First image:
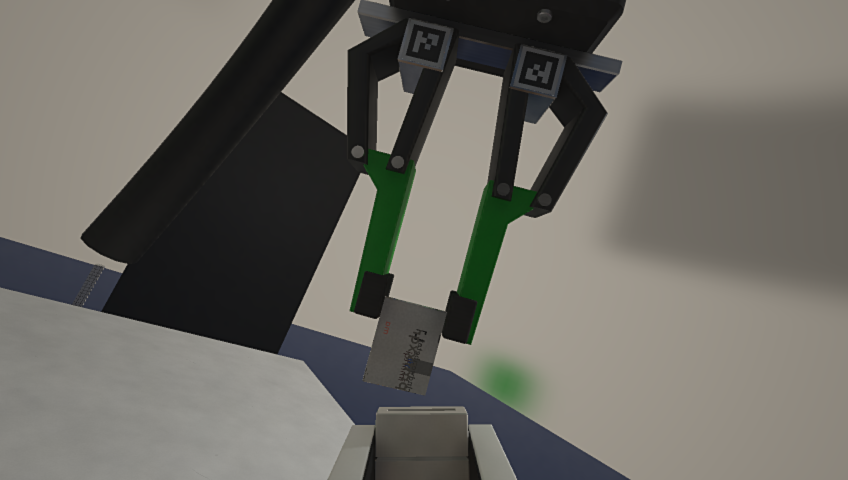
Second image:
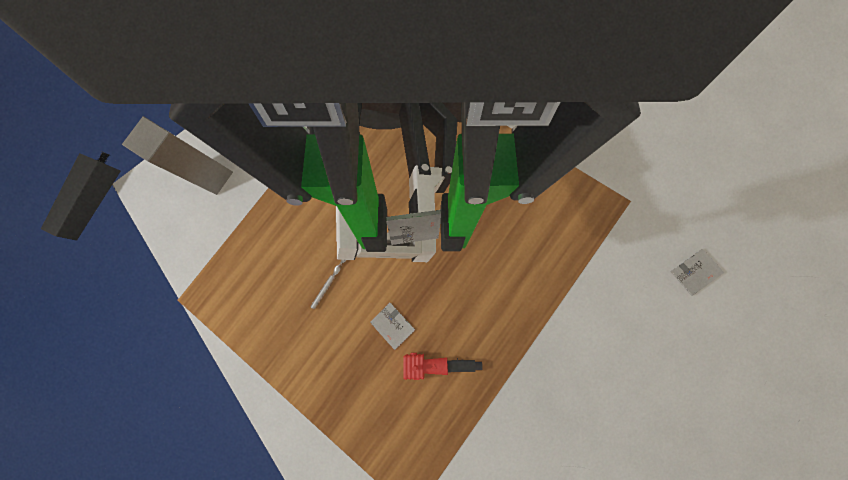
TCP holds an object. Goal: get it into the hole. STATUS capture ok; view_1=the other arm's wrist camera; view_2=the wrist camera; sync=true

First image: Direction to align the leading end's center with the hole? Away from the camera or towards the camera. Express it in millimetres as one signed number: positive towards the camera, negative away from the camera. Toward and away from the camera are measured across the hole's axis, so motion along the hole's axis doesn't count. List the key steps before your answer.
The first image: leading end at (393, 387), hole at (421, 409)
The second image: leading end at (414, 239), hole at (391, 242)
Let g be the gap along the axis, d the offset away from the first image's camera, and s the offset to the right in the first image
s ≈ -10.3 mm
In the first image it looks 7.5 mm out along the axis: 0.98 g + 0.22 d + 0.01 s = 7.5
In the second image it looks 6.0 mm across the axis (down is positive): 0.8 d - 0.6 s = 6.0
Solving: g = 7.8 mm, d = -0.2 mm
So: -0.2

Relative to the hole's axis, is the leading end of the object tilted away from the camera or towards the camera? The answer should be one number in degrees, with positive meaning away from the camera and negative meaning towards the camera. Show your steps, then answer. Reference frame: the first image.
If it were straight, the object would be seen about 80° from end-on
It's seen about 70° from end-on
Its tail end leans 80 - 70 = 10° towards the camera, so its leading end points away from the camera
So: 10

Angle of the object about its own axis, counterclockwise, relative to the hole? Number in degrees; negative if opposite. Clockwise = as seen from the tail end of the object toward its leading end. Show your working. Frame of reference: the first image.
Across its leading end, its midline runs from (362, 380) to (424, 394)
Matched to the hole, that would run from (362, 378) to (425, 396)
So it's rolled about 7° counterclockwise
So: 7

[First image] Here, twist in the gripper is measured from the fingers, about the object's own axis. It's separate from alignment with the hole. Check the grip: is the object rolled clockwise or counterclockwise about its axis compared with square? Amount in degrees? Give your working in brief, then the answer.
Across its leading end, its midline runs from (362, 380) to (424, 394)
Square in the fingers, that would run from (363, 378) to (425, 396)
So it's rolled about 8° counterclockwise
So: Counterclockwise, 8°

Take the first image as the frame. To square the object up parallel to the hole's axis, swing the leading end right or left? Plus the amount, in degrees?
Right, 15°

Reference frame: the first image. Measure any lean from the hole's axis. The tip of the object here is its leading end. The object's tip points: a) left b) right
a

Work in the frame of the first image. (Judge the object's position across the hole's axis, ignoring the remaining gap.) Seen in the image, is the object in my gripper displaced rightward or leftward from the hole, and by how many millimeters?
Leftward, 10.3 mm

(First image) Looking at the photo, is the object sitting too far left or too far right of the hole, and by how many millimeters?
Too far left, 10.3 mm
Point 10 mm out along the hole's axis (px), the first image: (421, 381)
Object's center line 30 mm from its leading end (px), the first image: (414, 309)
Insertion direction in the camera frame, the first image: [0.01, 0.98, -0.22]
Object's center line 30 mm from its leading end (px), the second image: (413, 217)
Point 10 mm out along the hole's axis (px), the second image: (395, 239)
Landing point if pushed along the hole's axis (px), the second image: (411, 242)
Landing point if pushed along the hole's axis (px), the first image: (393, 410)

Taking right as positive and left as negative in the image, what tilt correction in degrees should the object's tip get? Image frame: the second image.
-15°

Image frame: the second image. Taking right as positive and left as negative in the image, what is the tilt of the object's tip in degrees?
15°
